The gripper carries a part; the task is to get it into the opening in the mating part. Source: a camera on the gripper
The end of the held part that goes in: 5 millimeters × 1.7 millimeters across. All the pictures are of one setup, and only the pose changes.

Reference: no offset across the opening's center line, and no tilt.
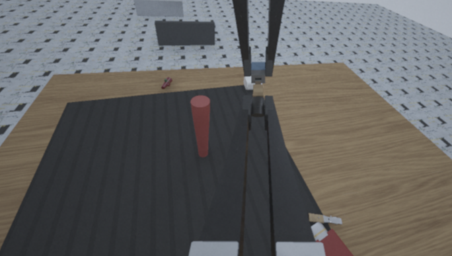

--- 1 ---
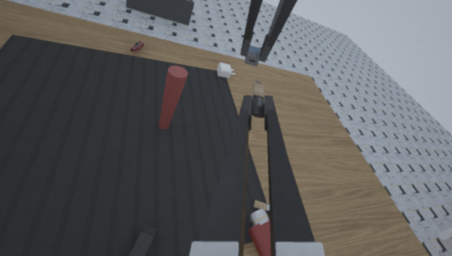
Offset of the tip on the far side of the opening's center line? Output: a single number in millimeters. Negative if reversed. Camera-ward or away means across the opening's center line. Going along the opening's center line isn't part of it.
4.4
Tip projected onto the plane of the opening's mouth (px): (258, 65)

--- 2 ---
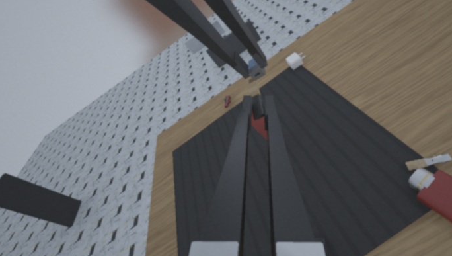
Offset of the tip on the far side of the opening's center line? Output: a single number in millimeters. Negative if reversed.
-4.1
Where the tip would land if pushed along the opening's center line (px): (251, 71)

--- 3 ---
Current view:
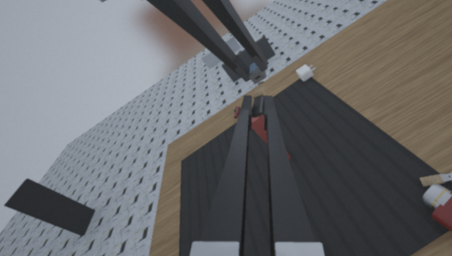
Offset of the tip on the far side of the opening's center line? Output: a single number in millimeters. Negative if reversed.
-1.7
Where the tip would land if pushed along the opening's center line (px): (261, 76)

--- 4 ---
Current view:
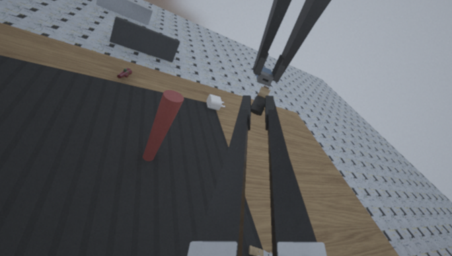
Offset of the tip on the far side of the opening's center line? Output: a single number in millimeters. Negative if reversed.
1.8
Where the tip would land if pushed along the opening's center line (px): (265, 82)

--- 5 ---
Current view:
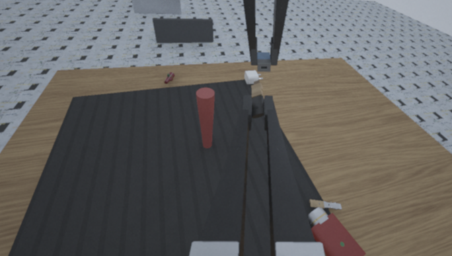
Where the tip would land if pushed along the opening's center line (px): (256, 67)

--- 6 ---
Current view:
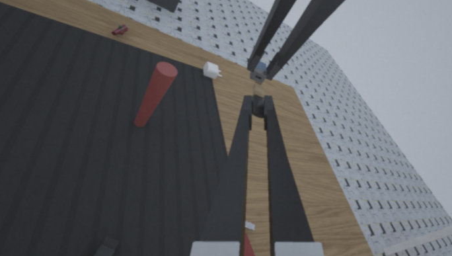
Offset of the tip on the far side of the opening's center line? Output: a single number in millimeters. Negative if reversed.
-0.3
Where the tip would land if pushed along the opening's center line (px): (258, 77)

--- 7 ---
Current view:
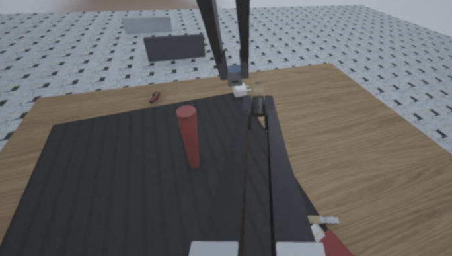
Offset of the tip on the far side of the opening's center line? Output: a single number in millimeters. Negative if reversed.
-1.6
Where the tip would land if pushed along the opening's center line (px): (257, 79)
